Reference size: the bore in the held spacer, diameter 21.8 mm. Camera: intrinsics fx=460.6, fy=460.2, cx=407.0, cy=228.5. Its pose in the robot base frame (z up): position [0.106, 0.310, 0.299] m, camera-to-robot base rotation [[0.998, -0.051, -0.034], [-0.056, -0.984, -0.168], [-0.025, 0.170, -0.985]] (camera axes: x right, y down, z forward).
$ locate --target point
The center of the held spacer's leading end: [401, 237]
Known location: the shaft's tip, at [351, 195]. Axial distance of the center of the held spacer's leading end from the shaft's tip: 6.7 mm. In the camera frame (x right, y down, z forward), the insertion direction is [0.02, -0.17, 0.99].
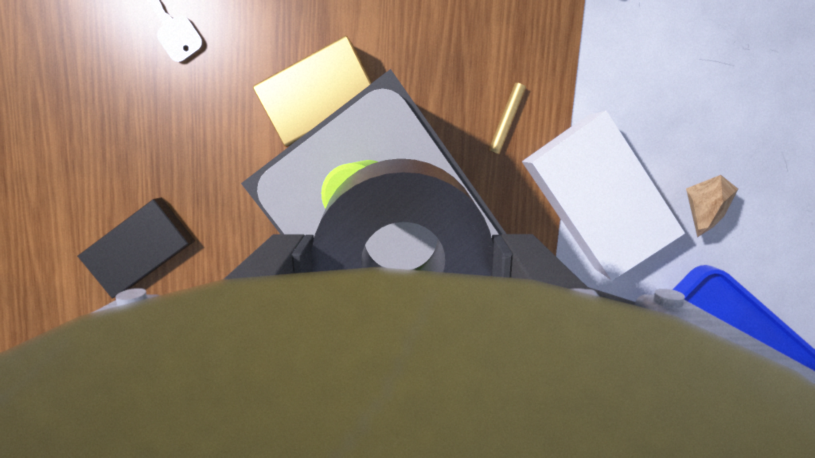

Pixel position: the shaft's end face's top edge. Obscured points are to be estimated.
[350, 168]
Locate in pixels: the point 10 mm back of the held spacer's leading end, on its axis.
[402, 250]
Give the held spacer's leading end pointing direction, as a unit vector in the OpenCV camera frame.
[-0.05, -0.33, 0.94]
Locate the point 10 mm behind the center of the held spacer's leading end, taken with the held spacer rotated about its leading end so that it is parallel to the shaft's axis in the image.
[399, 244]
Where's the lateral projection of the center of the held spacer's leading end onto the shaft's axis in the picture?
[348, 197]
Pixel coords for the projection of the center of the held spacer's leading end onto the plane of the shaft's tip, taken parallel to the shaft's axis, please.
[401, 233]
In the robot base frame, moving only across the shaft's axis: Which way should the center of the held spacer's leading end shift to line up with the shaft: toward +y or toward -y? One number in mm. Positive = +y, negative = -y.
12.8
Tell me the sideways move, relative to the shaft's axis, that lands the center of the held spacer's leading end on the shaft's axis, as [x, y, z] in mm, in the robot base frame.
[-14.7, 12.8, 0.0]
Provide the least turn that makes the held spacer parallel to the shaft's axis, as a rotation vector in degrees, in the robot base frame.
[-10, -4, 0]
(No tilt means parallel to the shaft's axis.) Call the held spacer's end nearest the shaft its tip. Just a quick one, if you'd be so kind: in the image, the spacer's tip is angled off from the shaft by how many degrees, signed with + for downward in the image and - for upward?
-10°
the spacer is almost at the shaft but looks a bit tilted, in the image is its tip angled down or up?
its tip is angled up.
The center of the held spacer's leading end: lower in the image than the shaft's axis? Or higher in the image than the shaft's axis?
Lower
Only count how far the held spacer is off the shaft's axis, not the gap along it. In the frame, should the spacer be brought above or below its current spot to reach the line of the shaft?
Above
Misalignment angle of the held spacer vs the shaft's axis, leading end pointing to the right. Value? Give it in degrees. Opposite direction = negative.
-4
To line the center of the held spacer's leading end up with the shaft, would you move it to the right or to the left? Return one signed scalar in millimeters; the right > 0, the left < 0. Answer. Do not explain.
-15.4
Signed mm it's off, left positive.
-15.4 mm
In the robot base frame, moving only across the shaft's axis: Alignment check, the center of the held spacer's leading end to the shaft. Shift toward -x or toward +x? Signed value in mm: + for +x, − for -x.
-14.7
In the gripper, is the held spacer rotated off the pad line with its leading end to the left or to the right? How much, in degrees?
3 degrees left
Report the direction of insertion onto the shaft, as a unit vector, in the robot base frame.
[0.00, 0.00, -1.00]
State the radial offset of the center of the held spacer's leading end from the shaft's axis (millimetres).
19.5
